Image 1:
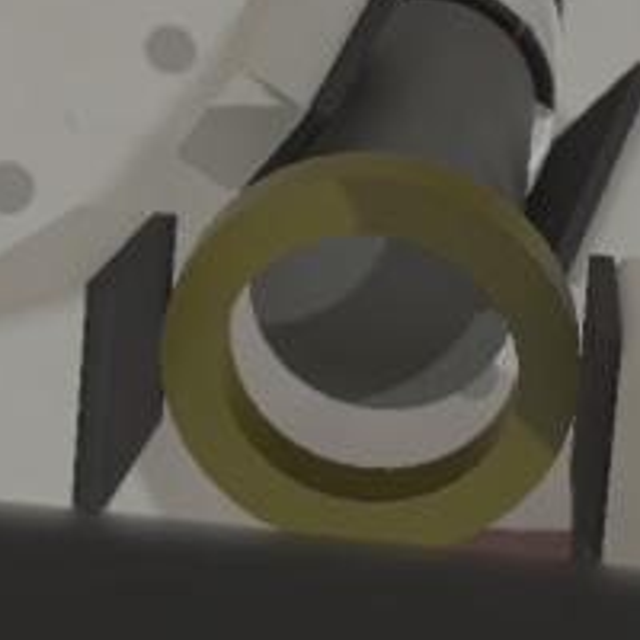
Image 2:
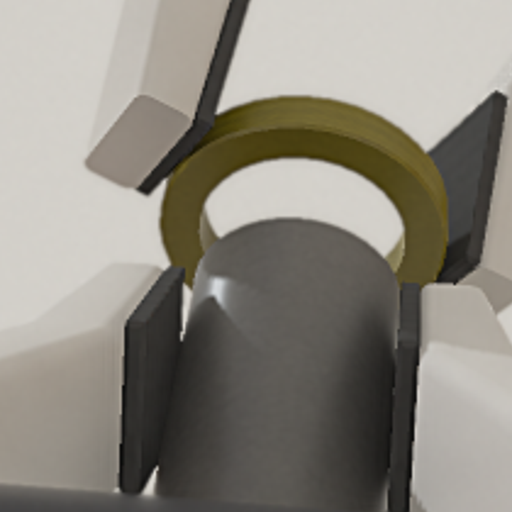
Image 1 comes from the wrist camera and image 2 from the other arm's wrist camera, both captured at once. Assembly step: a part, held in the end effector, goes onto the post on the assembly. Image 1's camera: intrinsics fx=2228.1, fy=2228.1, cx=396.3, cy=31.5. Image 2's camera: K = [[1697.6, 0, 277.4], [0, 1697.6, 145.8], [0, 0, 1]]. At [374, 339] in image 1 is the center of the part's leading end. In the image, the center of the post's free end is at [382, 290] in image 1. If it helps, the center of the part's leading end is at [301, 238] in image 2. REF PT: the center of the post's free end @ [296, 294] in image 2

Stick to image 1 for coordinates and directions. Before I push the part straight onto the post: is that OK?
Yes. It's lined up and straight, so slide it straight on.
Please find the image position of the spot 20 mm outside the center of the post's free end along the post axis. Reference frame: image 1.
[346, 447]
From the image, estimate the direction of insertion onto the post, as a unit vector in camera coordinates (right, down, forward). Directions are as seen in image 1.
[0.09, -0.33, 0.94]
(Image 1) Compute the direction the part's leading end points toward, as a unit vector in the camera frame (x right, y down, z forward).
[0.09, -0.33, 0.94]
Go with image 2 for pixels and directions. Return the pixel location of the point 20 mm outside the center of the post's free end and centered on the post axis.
[315, 145]
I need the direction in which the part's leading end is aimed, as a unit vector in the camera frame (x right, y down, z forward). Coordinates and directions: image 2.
[-0.10, 0.63, -0.77]
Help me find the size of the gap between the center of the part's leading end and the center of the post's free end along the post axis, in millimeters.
6.9 mm
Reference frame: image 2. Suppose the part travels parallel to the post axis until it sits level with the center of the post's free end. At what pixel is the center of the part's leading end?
[294, 293]
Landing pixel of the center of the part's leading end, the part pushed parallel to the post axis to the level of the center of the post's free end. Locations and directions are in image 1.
[385, 290]
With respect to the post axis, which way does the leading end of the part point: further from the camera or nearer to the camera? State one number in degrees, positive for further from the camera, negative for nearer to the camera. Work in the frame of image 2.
0.4
